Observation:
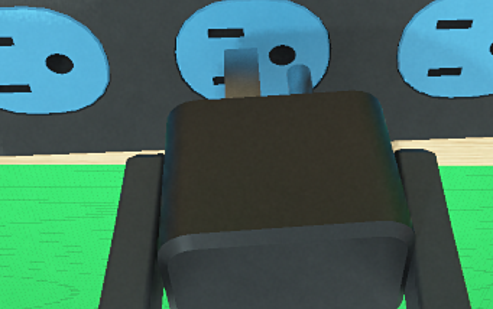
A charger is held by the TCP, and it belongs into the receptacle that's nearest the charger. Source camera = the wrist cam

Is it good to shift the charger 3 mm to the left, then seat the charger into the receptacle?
Yes. It's already straight, so go ahead.

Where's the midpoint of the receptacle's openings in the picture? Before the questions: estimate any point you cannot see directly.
(253, 56)

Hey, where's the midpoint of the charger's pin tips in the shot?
(268, 73)

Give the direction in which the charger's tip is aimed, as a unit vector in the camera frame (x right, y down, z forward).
[-0.07, -0.66, 0.74]

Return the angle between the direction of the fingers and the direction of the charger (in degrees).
10°

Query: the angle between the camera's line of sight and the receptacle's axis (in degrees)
41°

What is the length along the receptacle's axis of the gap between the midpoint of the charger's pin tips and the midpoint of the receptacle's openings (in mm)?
5 mm

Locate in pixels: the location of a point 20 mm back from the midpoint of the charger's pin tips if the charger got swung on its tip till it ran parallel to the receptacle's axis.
(271, 150)

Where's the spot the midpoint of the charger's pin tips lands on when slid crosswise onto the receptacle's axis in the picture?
(253, 73)

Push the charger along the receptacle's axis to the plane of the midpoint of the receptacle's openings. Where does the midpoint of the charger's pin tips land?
(267, 56)

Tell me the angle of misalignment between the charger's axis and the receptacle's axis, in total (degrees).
2°
